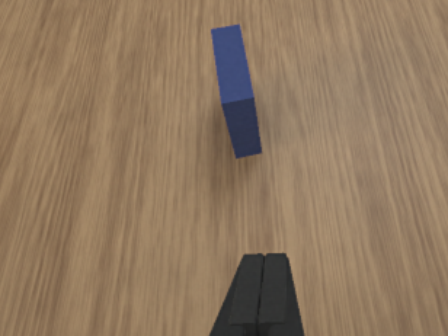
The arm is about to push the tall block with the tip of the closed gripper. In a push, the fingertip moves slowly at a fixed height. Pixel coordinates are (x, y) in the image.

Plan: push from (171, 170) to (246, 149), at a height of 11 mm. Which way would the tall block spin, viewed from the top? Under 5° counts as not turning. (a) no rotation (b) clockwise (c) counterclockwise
c
